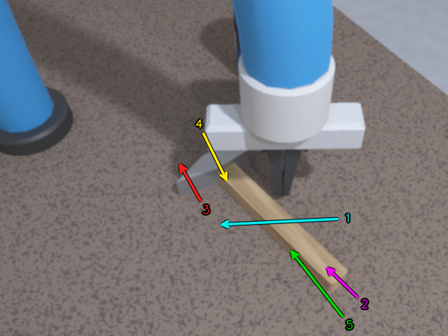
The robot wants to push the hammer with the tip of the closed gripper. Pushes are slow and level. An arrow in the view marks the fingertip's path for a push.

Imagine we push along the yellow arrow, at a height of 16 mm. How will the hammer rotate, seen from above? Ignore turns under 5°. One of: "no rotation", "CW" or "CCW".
CCW
